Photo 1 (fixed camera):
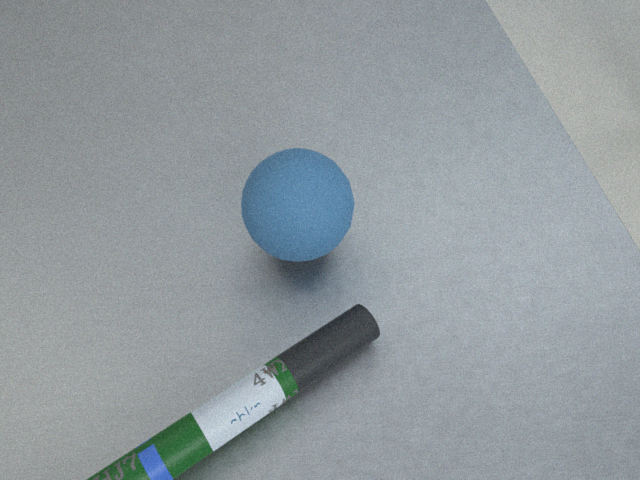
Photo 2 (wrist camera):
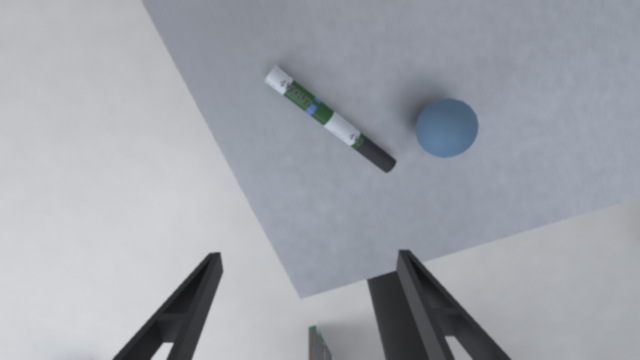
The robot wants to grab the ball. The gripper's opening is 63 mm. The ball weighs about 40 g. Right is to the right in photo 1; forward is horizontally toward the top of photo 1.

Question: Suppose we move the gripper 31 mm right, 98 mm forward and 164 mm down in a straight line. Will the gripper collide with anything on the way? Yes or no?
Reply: Yes
